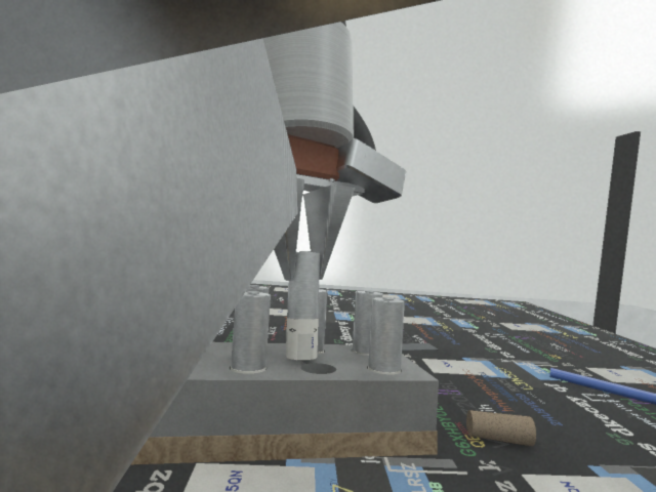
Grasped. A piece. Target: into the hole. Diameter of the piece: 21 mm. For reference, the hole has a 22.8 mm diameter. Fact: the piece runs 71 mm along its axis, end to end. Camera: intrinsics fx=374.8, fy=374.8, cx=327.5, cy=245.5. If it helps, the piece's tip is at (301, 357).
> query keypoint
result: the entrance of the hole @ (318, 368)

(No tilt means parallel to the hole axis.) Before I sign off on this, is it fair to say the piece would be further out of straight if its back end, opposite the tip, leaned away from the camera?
Yes
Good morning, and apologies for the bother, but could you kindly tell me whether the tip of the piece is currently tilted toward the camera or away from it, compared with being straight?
Toward
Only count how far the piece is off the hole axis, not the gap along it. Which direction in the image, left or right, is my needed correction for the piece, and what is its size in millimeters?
Right, 11.5 mm
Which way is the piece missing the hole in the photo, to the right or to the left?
It's missing it to the left.
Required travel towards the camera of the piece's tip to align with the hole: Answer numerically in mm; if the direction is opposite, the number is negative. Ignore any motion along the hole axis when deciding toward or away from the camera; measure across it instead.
14.5
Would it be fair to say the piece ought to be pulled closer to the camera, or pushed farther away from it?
pulled
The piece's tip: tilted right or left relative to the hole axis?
Right
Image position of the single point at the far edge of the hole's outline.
(318, 363)
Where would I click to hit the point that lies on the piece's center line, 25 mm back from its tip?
(302, 319)
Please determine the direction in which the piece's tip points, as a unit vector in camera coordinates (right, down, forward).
[-0.03, 1.00, -0.09]
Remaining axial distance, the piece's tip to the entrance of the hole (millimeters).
2.4 mm
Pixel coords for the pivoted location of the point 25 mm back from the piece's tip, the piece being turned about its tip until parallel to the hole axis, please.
(303, 319)
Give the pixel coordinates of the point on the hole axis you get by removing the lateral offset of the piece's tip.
(318, 364)
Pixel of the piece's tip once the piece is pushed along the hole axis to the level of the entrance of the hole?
(301, 360)
